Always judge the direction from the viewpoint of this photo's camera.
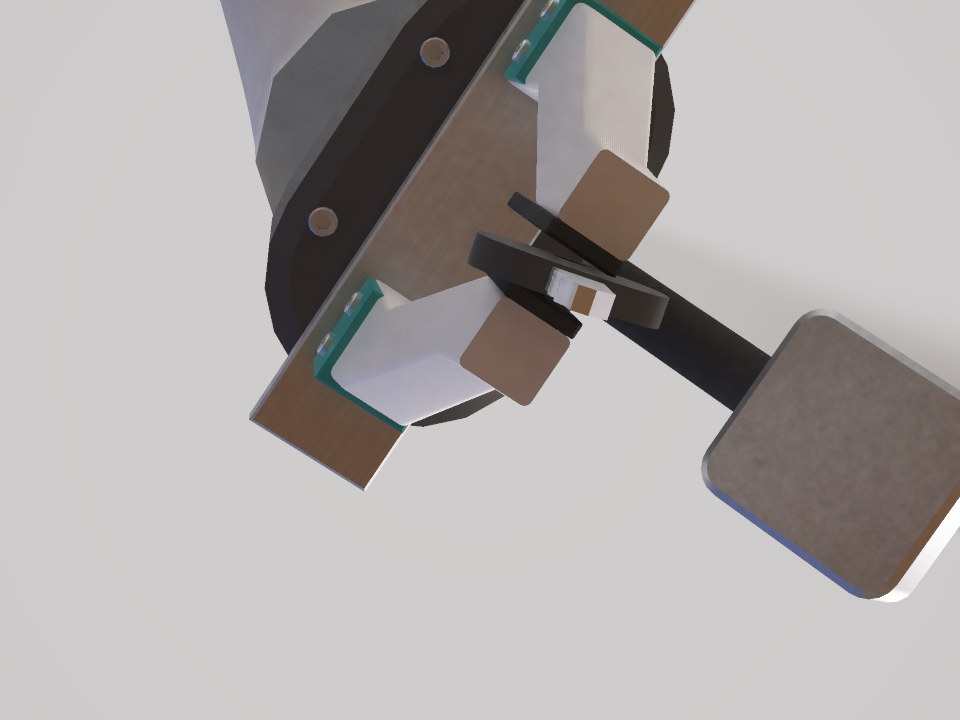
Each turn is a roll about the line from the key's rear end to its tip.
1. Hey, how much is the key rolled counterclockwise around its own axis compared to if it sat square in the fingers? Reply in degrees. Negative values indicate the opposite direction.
+15
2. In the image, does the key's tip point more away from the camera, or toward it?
toward
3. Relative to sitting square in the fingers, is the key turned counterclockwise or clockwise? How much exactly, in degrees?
counterclockwise, 15°
